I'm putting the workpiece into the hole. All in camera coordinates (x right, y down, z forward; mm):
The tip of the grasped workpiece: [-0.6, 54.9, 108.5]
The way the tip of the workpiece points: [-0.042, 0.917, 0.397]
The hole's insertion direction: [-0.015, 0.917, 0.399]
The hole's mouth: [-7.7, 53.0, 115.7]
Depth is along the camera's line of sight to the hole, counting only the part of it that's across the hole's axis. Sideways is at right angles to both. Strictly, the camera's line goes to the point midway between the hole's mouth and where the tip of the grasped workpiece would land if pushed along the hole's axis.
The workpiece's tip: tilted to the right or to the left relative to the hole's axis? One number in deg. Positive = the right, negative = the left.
-2
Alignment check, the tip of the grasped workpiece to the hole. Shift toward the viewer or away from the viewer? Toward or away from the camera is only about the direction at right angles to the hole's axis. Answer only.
away
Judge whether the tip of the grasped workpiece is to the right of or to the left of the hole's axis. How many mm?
7 mm right
